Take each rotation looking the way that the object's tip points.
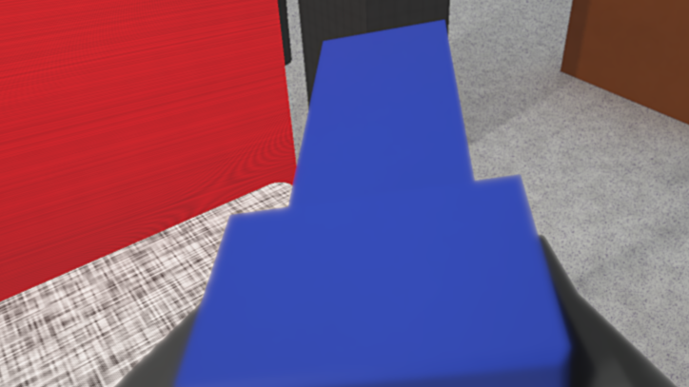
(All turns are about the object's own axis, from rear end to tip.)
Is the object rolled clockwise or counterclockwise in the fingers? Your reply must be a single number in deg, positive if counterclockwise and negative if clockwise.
10
